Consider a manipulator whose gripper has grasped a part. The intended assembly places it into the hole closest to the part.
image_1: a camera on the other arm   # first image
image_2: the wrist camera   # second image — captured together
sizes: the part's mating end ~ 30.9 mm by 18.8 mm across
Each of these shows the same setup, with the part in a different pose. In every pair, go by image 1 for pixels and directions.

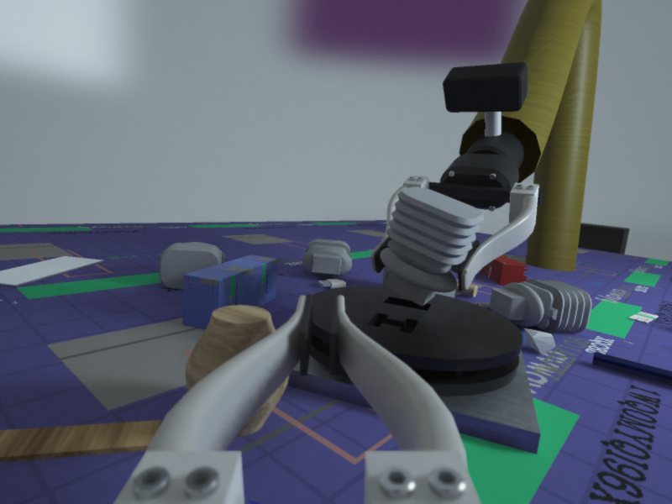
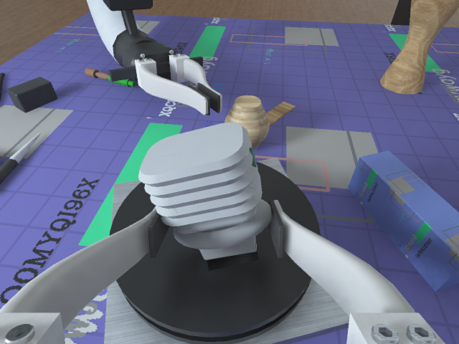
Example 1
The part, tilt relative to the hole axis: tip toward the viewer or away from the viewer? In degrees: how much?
14 degrees away

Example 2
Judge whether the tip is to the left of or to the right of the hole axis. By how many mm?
0.0 mm
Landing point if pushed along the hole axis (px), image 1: [407, 303]

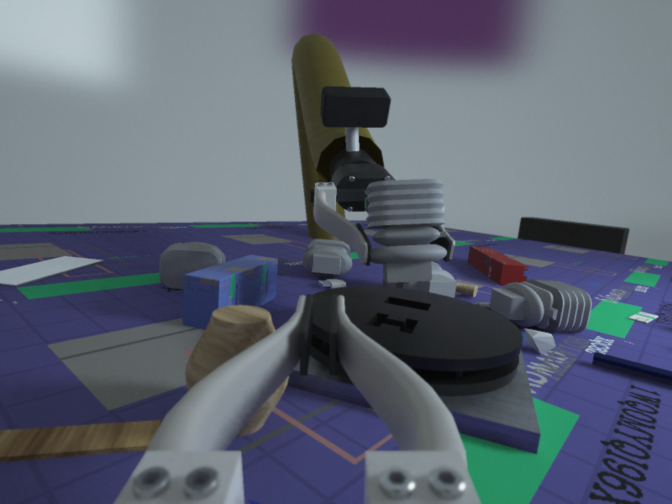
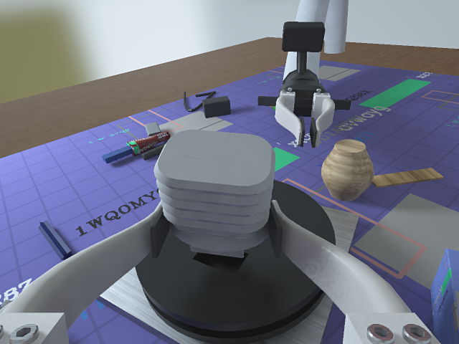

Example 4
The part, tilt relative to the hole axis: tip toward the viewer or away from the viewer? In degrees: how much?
8 degrees toward

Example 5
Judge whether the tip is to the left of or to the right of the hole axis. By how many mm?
2.2 mm left
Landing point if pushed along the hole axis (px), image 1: [404, 302]

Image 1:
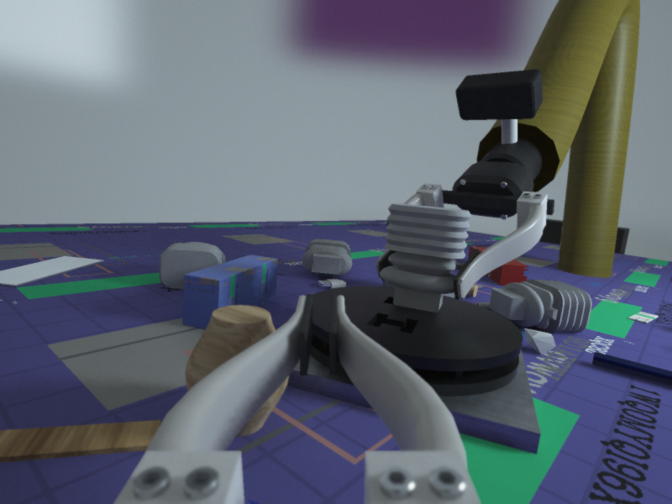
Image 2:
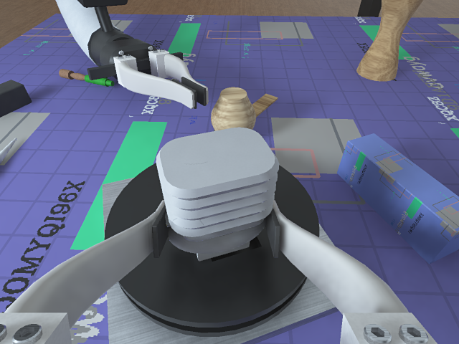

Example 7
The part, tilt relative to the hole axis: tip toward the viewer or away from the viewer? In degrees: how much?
0 degrees

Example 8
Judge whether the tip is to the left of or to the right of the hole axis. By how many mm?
7.1 mm right
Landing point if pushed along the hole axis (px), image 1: [417, 305]

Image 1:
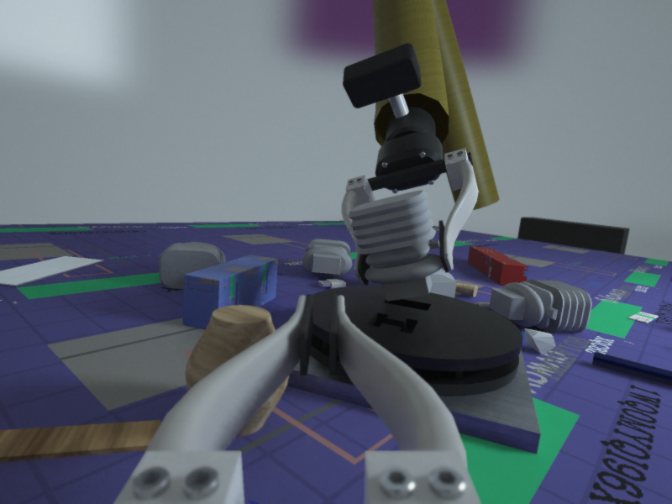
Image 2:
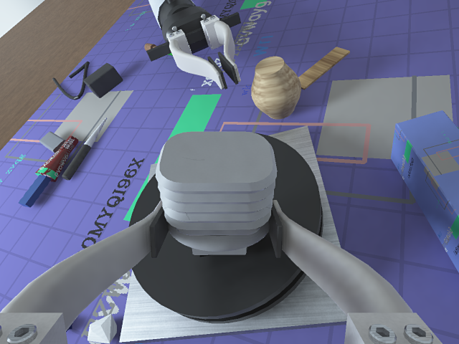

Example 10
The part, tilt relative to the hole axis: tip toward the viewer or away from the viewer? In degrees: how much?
7 degrees away

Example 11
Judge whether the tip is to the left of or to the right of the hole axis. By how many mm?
0.6 mm right
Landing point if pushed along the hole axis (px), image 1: [408, 301]

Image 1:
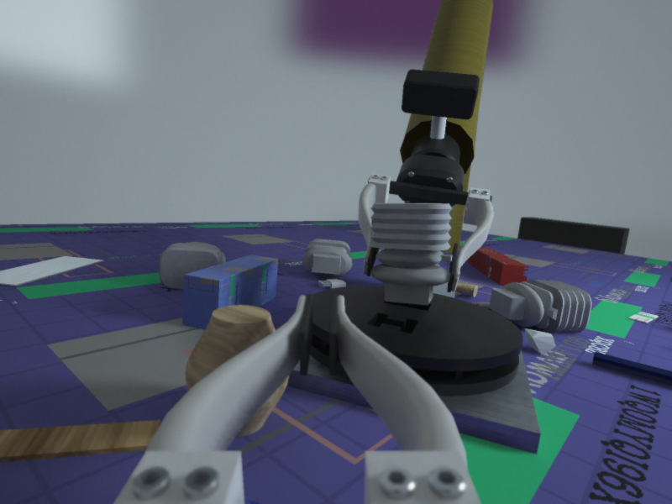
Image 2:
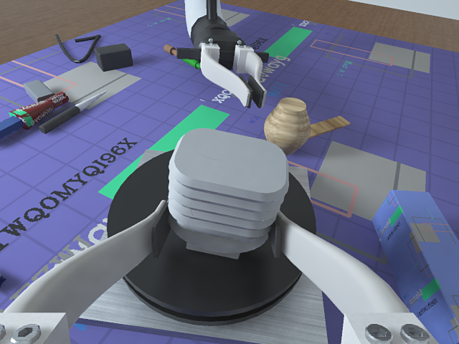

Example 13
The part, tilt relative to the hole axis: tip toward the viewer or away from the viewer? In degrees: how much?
1 degree toward

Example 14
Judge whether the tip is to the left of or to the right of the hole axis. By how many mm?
0.7 mm right
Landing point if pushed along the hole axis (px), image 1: [408, 302]
